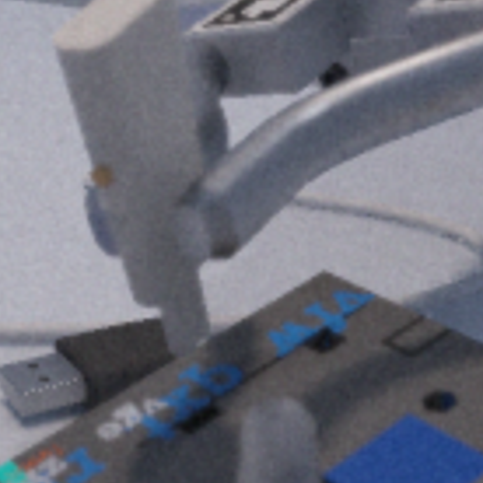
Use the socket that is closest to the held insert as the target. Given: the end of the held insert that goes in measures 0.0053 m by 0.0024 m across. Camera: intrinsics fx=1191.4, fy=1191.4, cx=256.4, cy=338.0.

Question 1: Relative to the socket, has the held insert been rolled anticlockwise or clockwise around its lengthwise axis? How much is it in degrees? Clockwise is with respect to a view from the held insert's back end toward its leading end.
Hard to tell from this view: probably between 5° anticlockwise and 36° anticlockwise. I'd look again from closer, or from another side.
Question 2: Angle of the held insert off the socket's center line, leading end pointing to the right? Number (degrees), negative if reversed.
0
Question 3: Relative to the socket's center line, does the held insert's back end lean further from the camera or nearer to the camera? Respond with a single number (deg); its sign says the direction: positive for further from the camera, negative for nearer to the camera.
-7
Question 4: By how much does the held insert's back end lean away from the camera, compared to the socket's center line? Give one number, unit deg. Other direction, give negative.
-7
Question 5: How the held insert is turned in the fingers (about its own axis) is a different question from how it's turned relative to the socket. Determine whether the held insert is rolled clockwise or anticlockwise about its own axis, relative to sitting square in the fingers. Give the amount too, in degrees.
Can't tell exactly from this view: probably between 27° clockwise and 3° anticlockwise. A closer look or another angle would help.
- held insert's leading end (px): (190, 341)
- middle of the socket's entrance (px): (200, 419)
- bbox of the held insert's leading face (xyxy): [170, 324, 211, 358]
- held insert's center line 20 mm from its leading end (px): (157, 199)
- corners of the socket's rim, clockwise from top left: (175, 426), (212, 403), (225, 412), (189, 435)
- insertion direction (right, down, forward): [0.16, 0.81, 0.56]
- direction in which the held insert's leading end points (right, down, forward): [0.13, 0.74, 0.66]
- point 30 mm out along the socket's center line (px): (148, 197)
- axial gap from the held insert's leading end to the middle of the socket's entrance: 10.4 mm
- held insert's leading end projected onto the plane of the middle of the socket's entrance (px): (207, 412)
